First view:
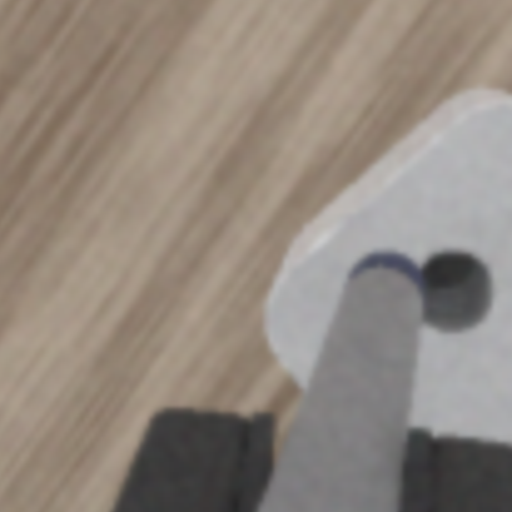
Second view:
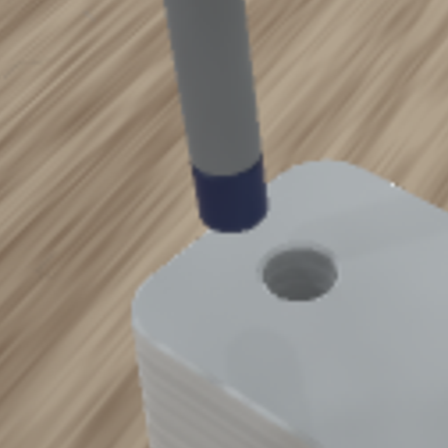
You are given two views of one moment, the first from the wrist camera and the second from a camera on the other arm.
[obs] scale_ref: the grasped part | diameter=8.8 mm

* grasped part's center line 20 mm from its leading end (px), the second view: (217, 91)
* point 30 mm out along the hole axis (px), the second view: (294, 84)

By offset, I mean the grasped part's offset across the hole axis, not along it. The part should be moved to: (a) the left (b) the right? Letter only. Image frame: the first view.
b

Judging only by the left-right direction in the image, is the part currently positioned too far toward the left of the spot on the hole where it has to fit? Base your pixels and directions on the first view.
Yes
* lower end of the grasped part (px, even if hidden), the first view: (386, 287)
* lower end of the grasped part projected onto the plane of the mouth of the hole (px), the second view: (238, 266)
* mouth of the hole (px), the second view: (299, 270)

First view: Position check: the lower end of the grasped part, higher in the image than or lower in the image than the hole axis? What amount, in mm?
2.1 mm higher

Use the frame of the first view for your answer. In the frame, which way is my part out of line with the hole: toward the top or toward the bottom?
top
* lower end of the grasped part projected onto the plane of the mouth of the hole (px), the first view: (386, 275)
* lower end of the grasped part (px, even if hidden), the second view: (234, 214)

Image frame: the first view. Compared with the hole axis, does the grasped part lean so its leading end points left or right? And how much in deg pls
3° right

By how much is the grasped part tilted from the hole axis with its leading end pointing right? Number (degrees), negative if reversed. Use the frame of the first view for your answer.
3

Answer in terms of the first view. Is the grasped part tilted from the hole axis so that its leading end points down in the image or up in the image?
up
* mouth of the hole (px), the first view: (452, 293)
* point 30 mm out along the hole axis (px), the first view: (466, 344)
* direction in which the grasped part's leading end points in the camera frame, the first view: [0.08, -0.27, 0.96]
